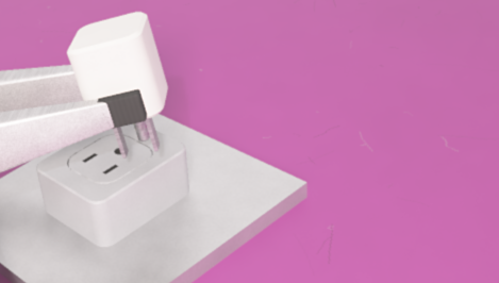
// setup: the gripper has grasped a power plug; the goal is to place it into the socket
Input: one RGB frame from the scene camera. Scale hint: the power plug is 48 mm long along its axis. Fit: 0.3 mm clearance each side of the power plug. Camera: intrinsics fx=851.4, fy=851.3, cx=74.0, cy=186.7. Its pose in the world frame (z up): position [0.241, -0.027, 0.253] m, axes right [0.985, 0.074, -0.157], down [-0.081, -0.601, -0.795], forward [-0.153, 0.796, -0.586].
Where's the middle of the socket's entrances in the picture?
(109, 157)

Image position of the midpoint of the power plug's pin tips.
(143, 146)

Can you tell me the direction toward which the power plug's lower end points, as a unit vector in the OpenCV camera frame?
[0.31, 0.85, 0.42]

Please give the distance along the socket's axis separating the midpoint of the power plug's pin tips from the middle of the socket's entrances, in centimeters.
0.73 cm

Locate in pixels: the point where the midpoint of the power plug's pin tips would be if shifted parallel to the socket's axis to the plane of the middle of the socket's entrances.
(145, 161)

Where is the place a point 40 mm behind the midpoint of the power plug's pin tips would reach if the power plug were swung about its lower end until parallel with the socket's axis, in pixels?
(130, 55)

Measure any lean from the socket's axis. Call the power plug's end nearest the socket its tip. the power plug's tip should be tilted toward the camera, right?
no

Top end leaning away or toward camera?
away

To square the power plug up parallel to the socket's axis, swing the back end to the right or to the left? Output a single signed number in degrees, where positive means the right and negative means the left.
9

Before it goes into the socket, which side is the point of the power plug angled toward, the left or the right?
It's angled toward the right.

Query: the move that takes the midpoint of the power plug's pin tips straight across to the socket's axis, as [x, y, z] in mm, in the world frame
[-14.3, 4.6, 0.0]

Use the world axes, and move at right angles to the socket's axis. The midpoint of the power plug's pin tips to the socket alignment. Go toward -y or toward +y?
+y

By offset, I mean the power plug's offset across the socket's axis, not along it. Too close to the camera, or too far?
Too close.

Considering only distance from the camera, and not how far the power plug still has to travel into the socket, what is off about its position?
It is too close to the camera

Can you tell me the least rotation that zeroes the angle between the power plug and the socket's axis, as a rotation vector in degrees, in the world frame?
[9, 10, 0]

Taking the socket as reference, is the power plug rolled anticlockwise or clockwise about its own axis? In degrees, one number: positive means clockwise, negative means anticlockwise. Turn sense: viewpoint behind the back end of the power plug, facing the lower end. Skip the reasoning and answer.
-43

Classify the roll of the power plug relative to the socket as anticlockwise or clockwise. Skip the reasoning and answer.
anticlockwise

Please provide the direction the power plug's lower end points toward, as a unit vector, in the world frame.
[0.17, -0.16, -0.97]

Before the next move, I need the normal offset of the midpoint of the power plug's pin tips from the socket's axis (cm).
1.50 cm
